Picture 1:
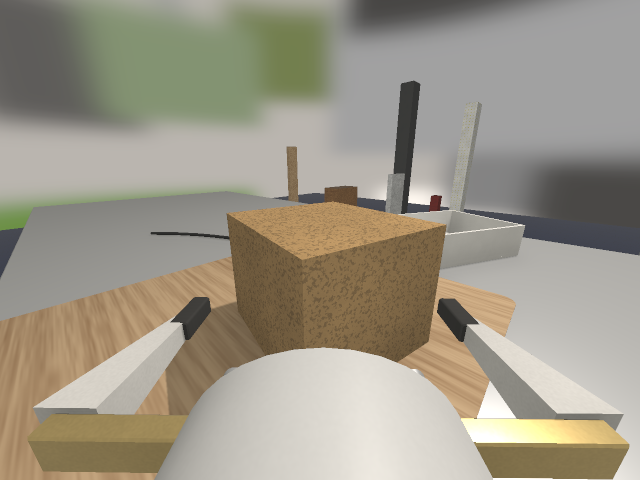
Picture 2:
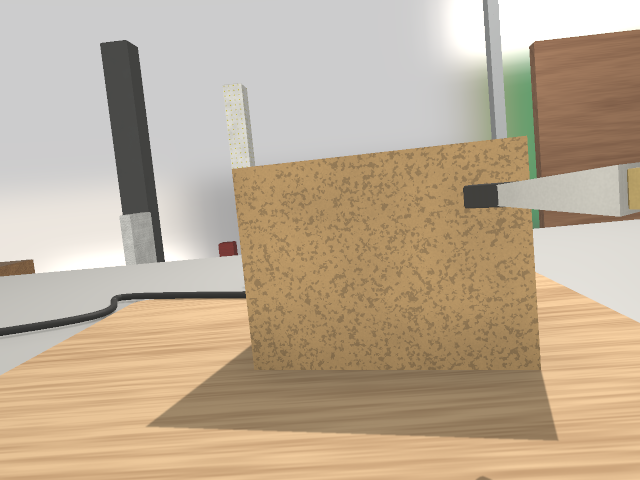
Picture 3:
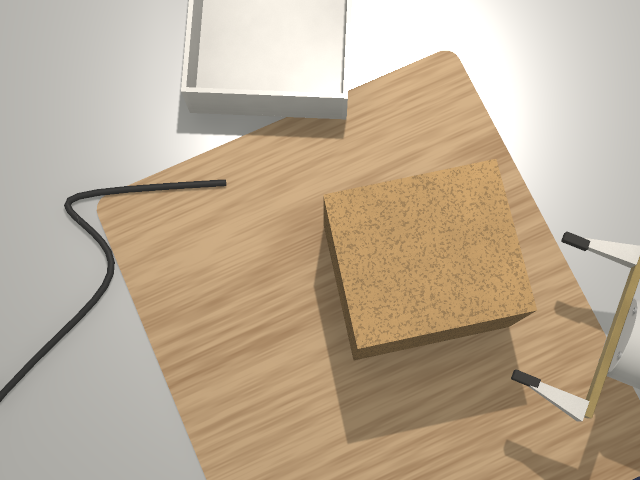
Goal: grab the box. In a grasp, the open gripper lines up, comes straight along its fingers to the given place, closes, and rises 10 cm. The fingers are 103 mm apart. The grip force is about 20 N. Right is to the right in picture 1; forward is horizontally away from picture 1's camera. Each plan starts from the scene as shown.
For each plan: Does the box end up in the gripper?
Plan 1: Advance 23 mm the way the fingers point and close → No.
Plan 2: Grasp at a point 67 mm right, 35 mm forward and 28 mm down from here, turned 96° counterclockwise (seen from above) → No.
